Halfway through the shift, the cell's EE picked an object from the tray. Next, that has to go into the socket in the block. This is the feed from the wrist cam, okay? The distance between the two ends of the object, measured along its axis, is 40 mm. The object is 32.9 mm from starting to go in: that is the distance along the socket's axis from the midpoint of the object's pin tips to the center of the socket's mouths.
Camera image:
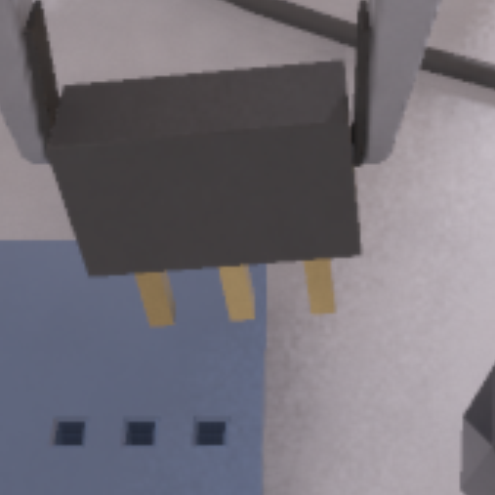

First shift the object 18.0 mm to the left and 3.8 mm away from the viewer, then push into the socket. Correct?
Not yet. Swing the object's top 6° to the right and 2° toward the viewer, pivoting on its lower end. Then make that move, and guide it straight in.
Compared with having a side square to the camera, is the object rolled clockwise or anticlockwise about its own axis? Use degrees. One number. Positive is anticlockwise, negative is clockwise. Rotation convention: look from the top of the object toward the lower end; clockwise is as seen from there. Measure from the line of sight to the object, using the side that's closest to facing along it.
-11
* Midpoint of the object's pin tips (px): (242, 310)
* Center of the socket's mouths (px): (139, 431)
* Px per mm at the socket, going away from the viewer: 5.1
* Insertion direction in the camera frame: [0.00, 0.76, 0.65]
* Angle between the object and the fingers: 7°
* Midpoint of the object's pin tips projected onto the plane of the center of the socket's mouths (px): (248, 436)
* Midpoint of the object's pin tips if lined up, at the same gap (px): (120, 305)
